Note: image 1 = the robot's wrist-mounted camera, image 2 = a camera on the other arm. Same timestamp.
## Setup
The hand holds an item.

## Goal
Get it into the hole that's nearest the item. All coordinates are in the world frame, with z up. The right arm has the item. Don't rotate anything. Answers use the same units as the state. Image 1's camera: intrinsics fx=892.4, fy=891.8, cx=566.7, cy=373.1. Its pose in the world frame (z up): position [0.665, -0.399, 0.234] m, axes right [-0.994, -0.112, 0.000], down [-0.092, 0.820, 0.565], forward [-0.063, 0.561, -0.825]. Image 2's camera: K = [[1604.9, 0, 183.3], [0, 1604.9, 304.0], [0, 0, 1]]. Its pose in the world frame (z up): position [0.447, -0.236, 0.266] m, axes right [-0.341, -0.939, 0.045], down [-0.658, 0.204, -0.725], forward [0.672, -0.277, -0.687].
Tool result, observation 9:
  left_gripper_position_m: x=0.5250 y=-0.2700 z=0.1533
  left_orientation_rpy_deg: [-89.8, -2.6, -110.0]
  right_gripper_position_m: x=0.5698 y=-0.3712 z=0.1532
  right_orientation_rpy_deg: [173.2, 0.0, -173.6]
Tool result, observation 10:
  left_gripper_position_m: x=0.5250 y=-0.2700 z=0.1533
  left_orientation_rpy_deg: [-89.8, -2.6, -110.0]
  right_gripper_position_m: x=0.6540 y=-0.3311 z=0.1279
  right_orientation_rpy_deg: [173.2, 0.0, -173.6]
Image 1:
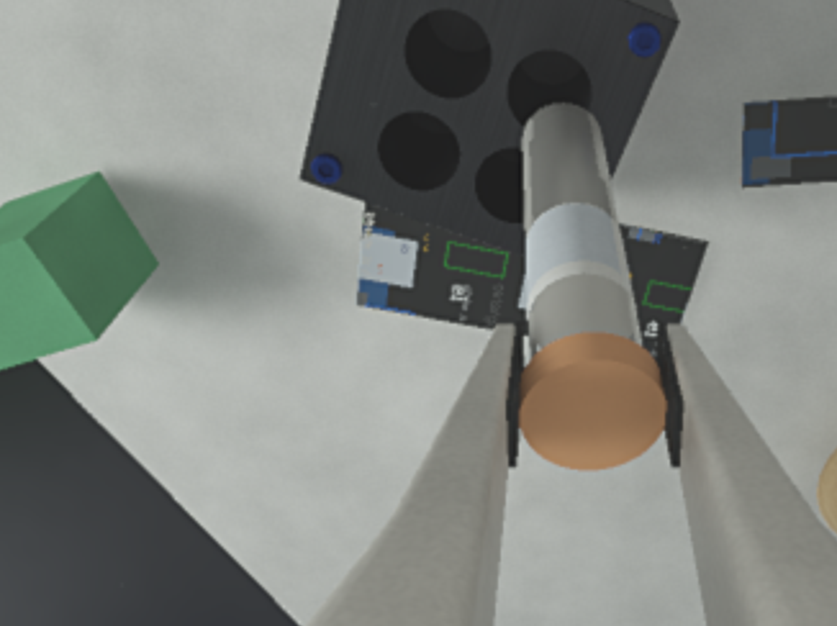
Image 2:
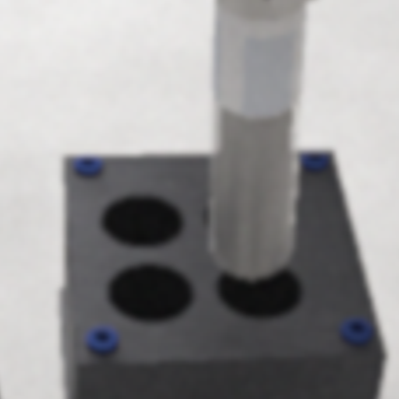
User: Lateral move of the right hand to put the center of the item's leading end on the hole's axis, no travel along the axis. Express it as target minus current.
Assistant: x=0.0032 y=-0.0044 z=0.0000

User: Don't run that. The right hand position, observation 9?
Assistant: x=0.5698 y=-0.3712 z=0.1532

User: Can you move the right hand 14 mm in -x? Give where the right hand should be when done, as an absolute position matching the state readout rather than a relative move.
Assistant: x=0.6400 y=-0.3311 z=0.1279
